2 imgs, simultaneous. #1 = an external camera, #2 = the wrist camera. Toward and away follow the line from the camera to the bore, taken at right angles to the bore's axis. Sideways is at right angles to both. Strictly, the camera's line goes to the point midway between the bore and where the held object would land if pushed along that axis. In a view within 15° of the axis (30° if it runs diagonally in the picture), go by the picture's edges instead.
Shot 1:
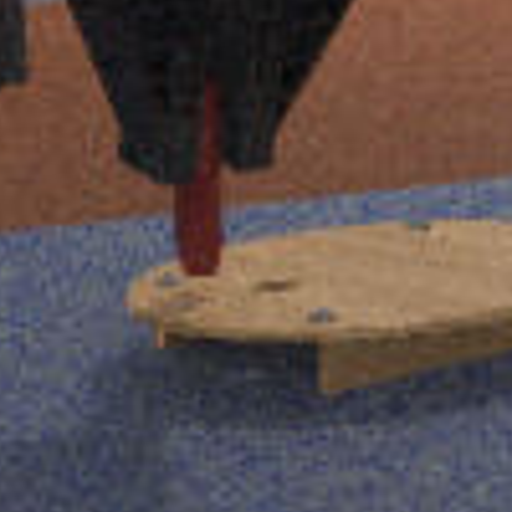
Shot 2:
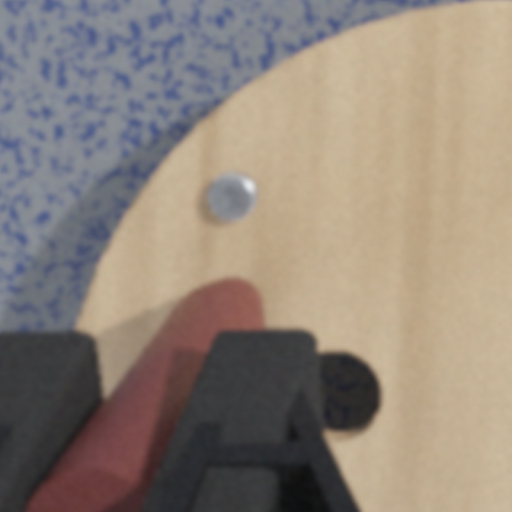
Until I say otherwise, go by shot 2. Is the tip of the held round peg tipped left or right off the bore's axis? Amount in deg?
left, 3°
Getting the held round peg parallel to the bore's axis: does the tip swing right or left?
right
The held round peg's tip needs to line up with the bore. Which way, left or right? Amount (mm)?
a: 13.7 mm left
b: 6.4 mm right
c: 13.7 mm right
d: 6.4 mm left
c
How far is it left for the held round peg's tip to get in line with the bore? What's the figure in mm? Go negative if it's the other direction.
-13.7
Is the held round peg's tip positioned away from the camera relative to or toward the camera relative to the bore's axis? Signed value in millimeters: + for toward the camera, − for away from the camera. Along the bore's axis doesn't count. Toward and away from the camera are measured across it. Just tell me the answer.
+3.8
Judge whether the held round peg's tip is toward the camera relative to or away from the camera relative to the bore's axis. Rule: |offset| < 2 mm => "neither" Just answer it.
toward
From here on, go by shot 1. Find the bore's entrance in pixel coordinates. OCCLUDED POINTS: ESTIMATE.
(274, 286)
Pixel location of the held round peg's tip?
(200, 274)
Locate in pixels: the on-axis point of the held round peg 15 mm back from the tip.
(197, 196)
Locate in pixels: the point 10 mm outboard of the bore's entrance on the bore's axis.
(270, 234)
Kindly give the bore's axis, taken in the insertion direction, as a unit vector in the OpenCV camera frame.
[0.08, 0.99, 0.10]
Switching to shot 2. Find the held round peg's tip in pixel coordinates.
(232, 306)
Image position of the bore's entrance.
(336, 395)
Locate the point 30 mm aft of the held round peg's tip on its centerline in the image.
(127, 473)
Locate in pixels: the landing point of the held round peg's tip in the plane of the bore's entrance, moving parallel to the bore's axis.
(241, 295)
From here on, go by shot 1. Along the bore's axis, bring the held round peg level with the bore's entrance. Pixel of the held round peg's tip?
(202, 289)
